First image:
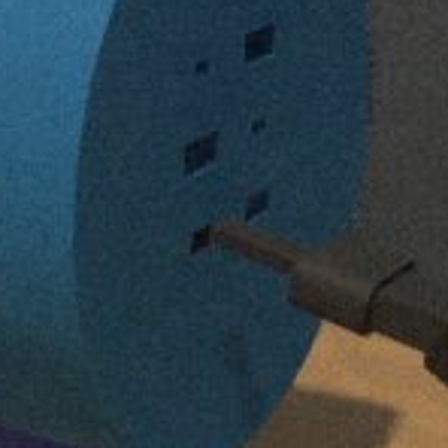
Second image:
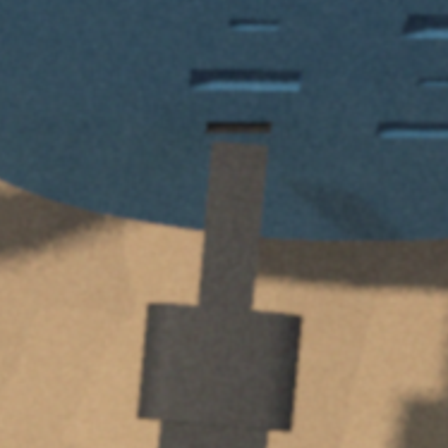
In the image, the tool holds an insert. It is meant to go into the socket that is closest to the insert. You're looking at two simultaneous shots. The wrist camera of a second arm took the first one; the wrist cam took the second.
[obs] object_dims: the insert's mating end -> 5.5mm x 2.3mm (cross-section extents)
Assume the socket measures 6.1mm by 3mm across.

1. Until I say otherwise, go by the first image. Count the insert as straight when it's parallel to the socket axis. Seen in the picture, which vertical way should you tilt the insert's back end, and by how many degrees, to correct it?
Up, 11°

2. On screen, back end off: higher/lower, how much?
Lower, 11°

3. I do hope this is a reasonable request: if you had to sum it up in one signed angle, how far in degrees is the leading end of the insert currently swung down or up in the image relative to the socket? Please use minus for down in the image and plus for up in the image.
+11°

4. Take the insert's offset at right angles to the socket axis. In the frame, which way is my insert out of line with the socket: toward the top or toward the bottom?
top

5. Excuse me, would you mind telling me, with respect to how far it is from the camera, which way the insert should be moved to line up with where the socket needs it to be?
Farther from the camera
